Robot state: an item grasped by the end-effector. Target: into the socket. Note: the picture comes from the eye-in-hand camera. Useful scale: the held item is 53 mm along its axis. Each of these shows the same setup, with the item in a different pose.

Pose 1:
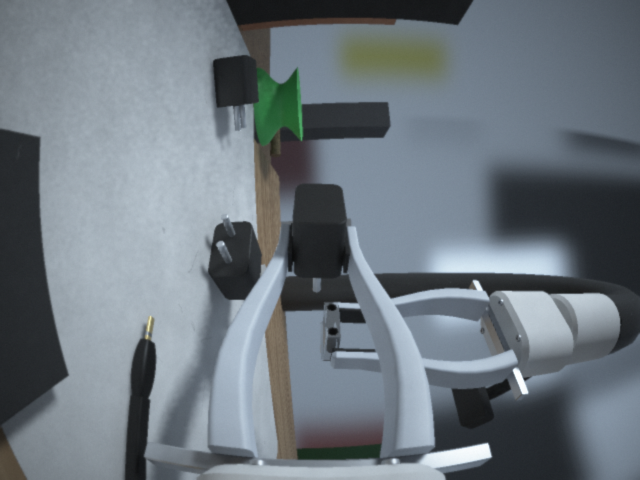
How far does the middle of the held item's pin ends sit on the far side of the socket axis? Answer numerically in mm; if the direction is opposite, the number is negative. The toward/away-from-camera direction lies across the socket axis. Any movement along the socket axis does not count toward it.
15.4

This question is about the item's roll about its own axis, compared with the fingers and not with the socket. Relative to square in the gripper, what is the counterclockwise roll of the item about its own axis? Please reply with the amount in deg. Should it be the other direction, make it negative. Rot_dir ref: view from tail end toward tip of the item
0

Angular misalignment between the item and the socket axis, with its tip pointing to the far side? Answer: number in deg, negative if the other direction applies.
1

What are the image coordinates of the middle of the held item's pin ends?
(316, 278)

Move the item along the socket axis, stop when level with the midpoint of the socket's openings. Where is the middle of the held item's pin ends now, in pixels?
(315, 298)

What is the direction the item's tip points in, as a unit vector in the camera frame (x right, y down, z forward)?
[-0.04, 0.80, 0.60]

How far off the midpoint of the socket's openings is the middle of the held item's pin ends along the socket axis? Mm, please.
17.3 mm

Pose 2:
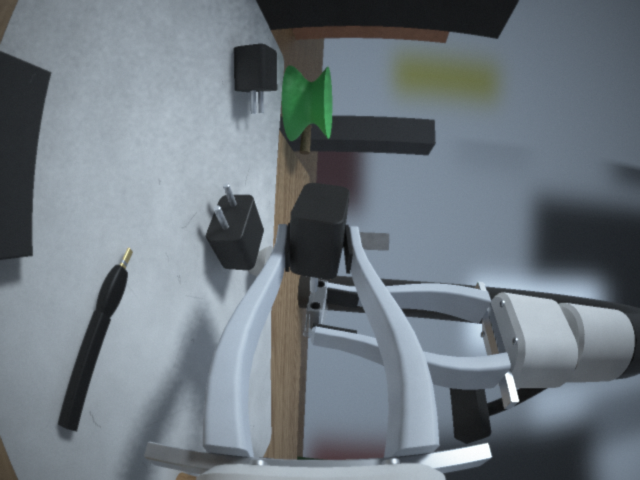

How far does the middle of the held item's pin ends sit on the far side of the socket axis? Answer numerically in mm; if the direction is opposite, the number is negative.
4.9

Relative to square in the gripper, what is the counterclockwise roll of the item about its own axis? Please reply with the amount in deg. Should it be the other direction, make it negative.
-11

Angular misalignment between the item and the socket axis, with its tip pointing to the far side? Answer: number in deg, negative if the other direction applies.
1

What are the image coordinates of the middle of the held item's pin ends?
(316, 279)

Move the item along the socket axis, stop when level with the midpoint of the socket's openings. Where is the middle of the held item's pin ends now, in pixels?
(315, 288)

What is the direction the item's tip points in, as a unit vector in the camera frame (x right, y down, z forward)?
[-0.06, 0.82, 0.58]

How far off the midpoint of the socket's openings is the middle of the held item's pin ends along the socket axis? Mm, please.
7.4 mm

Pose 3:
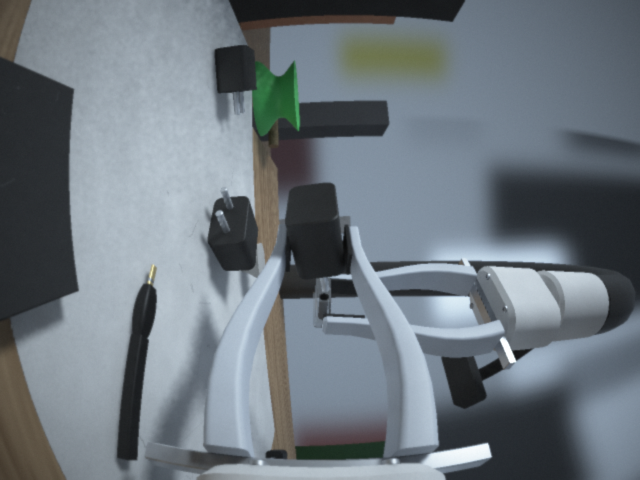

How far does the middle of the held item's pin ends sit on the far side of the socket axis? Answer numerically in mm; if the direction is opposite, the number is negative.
-5.6

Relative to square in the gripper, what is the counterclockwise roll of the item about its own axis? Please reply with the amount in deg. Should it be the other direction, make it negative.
0

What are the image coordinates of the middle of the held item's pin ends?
(325, 278)

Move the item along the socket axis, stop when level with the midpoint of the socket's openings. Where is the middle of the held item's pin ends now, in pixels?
(324, 292)

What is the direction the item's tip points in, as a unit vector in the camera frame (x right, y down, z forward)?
[0.14, 0.80, 0.58]

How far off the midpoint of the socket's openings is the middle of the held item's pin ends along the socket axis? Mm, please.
11.5 mm

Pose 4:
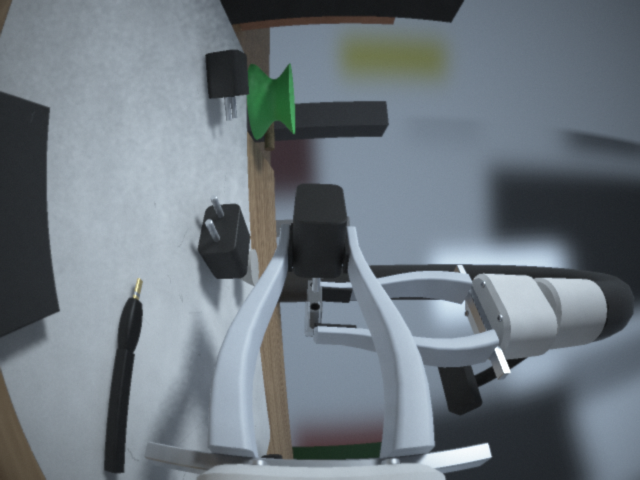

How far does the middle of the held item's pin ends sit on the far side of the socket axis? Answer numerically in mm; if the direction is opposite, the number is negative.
0.0

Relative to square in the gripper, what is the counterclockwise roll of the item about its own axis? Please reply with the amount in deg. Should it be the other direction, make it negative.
0

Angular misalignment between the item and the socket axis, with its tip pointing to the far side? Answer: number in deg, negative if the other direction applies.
0

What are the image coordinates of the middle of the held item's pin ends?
(315, 279)

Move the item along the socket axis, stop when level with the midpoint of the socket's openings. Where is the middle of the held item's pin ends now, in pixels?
(314, 295)

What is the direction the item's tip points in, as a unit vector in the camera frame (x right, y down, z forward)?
[-0.05, 0.81, 0.59]

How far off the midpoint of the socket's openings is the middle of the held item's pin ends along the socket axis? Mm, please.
13.9 mm

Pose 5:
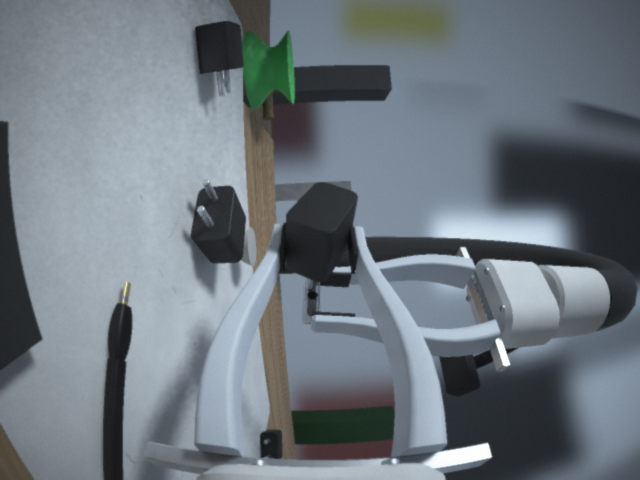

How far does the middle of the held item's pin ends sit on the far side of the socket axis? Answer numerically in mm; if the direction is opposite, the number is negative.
2.8

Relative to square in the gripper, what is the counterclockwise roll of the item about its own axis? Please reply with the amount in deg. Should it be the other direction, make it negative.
-25

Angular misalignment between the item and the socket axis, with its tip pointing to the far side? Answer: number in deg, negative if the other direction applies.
-1

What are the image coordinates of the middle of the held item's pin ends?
(315, 276)

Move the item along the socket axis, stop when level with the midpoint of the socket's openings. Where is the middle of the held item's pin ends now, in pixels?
(315, 279)

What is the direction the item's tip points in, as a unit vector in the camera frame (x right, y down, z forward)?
[-0.09, 0.74, 0.66]

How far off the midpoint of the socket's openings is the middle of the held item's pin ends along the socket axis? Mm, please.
2.7 mm

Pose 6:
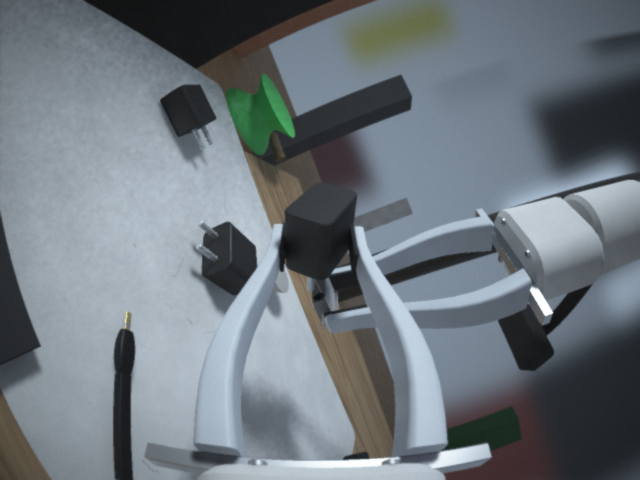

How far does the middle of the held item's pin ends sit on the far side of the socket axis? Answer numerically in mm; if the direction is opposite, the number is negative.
-1.1

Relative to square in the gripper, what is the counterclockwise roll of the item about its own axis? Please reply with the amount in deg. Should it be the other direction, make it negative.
-27

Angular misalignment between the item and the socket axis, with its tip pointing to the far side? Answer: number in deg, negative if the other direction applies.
7

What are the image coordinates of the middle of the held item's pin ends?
(318, 279)

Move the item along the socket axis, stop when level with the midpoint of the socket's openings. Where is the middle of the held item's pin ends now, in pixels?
(321, 285)

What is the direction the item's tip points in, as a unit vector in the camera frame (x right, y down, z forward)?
[-0.05, 0.81, 0.59]

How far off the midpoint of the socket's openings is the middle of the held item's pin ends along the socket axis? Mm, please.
5.4 mm

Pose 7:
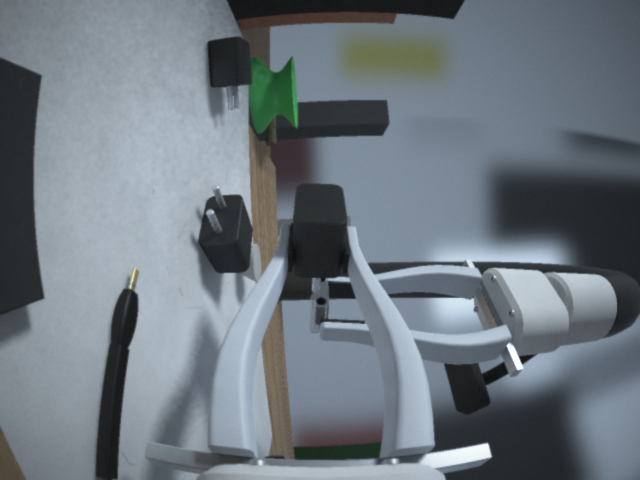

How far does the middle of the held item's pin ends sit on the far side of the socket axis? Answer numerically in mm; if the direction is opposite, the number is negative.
4.4

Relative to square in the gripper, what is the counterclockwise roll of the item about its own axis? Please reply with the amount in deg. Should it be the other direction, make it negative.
0

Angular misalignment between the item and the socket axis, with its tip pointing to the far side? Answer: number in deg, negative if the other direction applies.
0

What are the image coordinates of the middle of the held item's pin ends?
(315, 278)

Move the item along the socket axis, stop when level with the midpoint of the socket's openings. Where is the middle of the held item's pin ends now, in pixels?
(315, 284)

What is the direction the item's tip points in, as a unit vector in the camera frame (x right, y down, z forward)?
[-0.05, 0.80, 0.60]

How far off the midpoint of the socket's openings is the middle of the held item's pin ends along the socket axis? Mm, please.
4.3 mm

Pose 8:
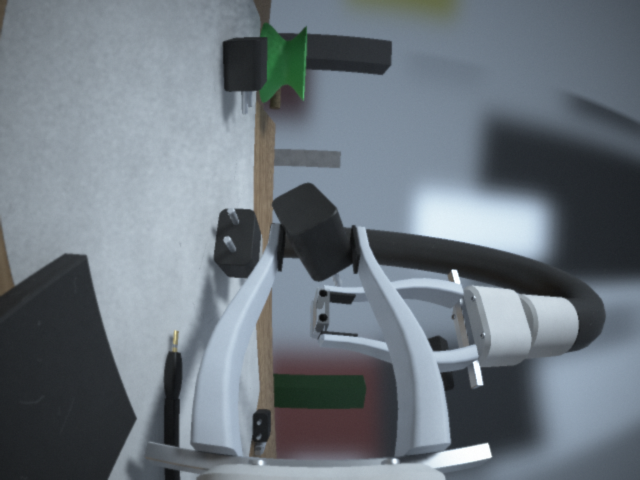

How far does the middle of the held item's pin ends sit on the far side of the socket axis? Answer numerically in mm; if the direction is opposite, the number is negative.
2.1

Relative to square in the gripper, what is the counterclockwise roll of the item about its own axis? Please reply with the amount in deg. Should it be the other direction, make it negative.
24

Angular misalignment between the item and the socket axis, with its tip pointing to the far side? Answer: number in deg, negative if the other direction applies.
-1

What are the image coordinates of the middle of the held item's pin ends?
(331, 274)

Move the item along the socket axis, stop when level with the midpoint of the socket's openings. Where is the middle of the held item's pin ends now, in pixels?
(323, 302)

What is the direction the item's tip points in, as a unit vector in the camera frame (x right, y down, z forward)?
[0.31, 0.72, 0.63]

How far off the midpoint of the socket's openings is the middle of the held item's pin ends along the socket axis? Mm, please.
33.6 mm
